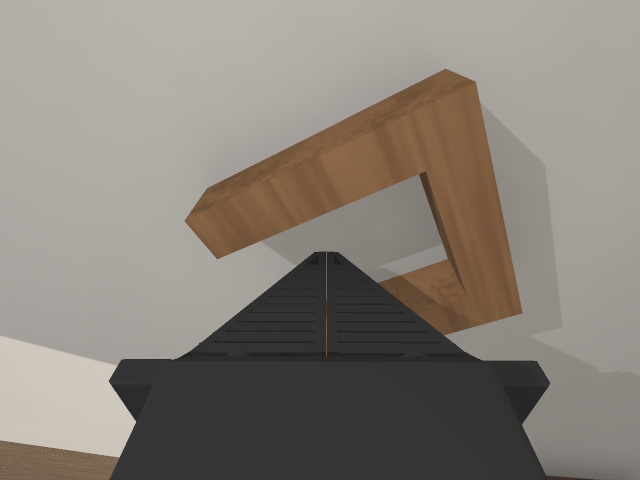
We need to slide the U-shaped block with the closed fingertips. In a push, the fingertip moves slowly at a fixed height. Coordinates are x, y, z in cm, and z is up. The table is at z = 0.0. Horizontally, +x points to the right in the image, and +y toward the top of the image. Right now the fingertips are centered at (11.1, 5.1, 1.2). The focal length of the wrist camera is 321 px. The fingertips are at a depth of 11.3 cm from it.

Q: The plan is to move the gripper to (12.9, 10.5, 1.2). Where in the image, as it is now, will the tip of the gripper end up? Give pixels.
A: (399, 102)

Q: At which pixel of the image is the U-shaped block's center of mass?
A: (387, 243)

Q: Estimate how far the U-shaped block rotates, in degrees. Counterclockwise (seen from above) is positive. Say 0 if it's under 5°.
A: -26

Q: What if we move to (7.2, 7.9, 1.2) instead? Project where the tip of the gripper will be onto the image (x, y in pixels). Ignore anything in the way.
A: (199, 192)
